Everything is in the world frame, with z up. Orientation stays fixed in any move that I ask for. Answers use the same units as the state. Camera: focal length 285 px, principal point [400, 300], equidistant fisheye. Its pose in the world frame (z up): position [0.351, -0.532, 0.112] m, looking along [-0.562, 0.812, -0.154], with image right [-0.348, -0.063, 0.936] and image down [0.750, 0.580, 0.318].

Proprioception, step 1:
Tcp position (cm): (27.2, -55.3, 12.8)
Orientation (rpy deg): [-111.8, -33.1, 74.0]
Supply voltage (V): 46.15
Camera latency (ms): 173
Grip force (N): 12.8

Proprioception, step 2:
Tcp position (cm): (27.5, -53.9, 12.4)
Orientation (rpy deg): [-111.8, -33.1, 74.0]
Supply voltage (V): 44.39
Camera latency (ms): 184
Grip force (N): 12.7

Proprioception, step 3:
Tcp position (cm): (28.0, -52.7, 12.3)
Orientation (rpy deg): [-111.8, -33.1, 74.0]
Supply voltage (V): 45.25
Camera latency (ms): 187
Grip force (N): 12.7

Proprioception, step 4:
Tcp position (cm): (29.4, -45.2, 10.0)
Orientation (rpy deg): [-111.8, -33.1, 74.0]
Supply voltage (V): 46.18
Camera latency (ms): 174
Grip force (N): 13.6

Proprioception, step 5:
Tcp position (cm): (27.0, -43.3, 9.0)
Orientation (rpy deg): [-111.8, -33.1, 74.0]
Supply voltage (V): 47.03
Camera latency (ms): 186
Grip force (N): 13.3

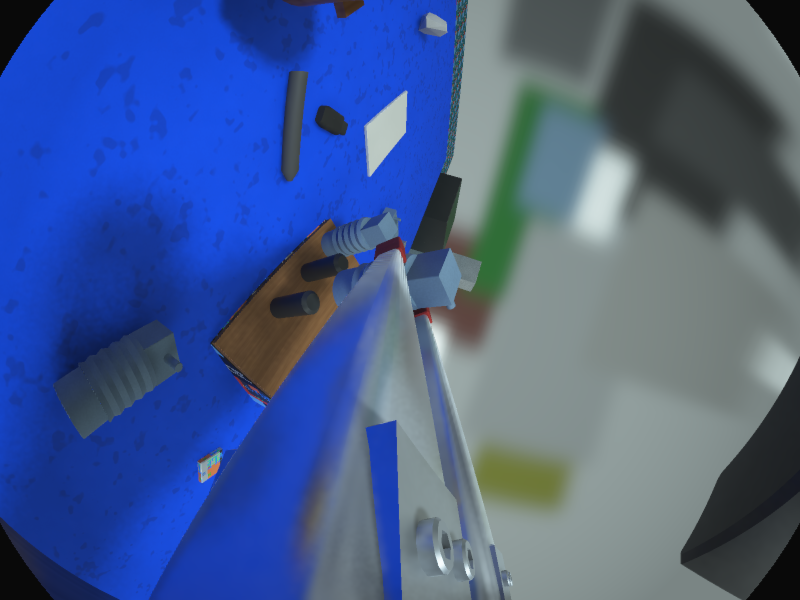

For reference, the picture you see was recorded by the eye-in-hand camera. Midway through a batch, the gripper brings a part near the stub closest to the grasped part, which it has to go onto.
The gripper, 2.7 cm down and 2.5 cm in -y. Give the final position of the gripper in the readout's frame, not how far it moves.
(27.0, -45.8, 6.3)
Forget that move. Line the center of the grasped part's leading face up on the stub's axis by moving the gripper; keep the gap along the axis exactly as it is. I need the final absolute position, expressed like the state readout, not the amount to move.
(27.5, -43.4, 9.0)
